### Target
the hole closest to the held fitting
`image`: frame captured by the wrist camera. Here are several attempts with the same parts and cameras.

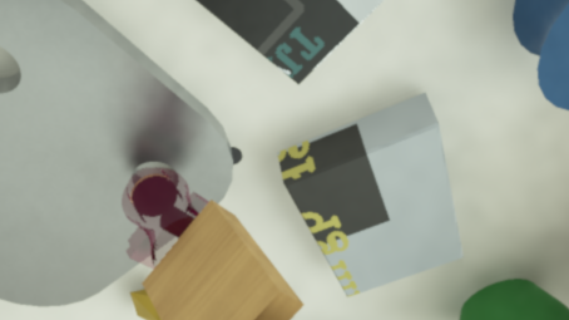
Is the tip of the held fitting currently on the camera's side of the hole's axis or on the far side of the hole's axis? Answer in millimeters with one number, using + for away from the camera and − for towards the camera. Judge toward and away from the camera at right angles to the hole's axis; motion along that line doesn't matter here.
-0.7

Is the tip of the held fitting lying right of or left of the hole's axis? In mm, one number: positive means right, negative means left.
-1.6

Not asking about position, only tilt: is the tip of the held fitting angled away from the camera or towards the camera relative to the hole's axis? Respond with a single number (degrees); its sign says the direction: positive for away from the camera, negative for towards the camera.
13
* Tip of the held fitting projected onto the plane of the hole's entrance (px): (148, 176)

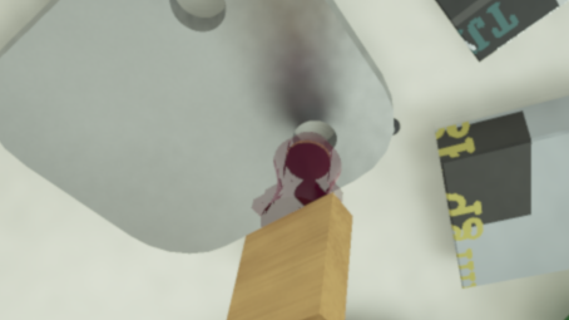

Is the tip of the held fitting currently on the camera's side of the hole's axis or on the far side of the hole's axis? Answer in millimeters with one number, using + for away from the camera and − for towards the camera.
-1.3

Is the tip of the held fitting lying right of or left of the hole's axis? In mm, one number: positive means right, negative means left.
-1.2

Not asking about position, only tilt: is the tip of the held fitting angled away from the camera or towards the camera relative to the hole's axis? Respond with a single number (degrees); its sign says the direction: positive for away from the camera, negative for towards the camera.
5
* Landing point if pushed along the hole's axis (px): (309, 135)

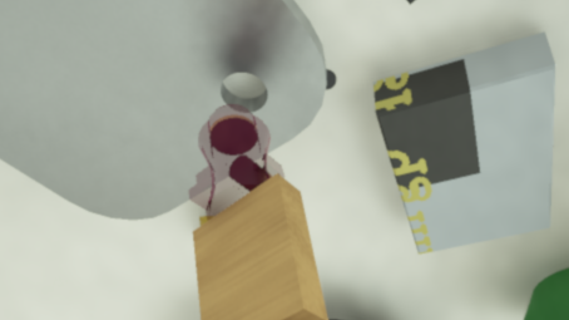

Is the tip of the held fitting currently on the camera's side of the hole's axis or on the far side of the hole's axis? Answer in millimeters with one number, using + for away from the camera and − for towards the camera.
1.0

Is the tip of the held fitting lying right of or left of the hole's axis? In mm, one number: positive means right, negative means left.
-2.1
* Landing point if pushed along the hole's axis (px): (234, 95)

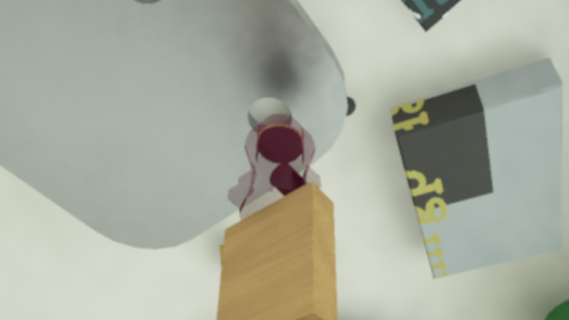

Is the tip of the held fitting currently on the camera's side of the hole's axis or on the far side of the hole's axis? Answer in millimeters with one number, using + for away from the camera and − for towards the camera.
-3.1

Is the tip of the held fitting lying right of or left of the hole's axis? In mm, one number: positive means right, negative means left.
2.5

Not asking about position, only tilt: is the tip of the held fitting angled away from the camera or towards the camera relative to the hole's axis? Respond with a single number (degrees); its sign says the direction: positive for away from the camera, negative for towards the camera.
-5
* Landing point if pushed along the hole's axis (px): (281, 106)
